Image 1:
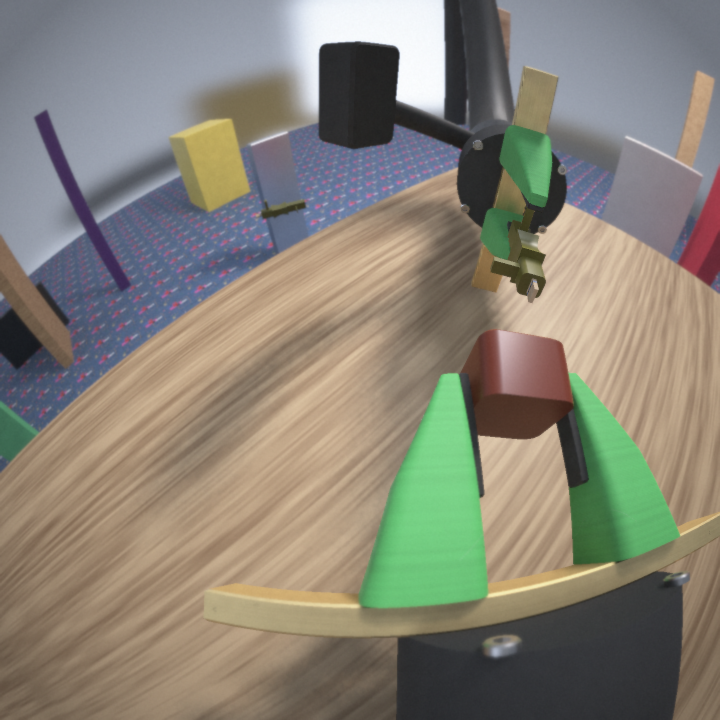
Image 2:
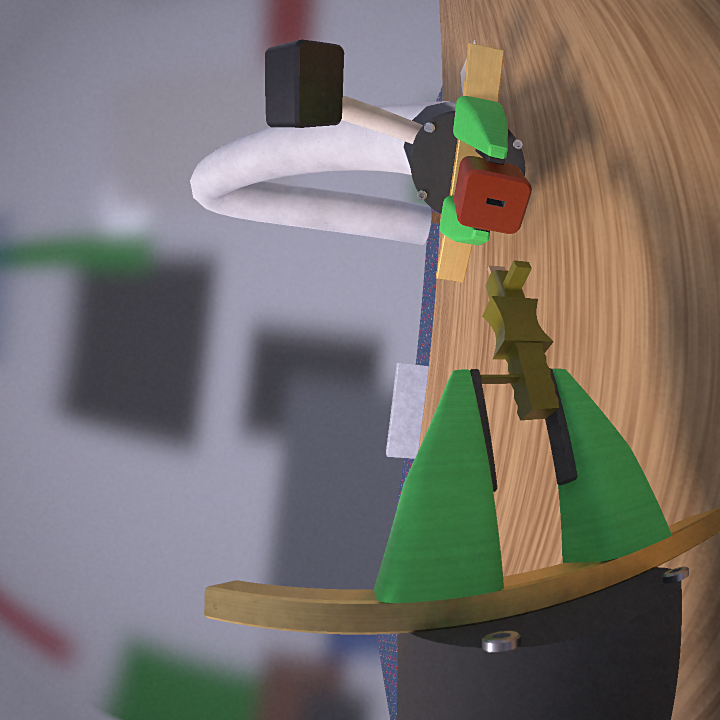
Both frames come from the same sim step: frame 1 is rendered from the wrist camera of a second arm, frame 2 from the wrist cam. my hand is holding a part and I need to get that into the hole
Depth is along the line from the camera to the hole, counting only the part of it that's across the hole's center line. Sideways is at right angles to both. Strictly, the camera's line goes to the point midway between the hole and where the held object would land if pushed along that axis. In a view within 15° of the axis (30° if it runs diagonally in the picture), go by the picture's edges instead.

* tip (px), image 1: [533, 296]
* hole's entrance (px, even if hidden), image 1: [506, 358]
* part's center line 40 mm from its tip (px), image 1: [519, 234]
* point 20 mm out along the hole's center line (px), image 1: [499, 298]
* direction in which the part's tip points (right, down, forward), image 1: [-0.27, 0.72, -0.64]
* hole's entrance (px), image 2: [495, 202]
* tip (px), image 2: [496, 267]
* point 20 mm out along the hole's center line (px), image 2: [507, 232]
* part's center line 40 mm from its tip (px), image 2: [534, 393]
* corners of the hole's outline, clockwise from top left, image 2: [487, 198], [505, 201], [503, 207], [486, 203]
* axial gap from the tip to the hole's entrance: 22.5 mm
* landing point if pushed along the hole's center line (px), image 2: [485, 229]
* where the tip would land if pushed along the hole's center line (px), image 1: [546, 362]
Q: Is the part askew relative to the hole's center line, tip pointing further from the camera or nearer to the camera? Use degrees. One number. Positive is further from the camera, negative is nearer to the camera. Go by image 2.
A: -10
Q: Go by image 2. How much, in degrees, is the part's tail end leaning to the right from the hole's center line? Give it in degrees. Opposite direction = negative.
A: +4
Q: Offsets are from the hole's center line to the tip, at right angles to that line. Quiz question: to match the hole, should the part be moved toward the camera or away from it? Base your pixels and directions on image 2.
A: Toward it
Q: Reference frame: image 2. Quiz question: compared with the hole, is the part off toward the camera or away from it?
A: Away from it
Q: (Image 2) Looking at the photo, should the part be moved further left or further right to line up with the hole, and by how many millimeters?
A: Further right, 6.2 mm
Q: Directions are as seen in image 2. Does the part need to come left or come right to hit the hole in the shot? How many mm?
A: Right, 6.2 mm
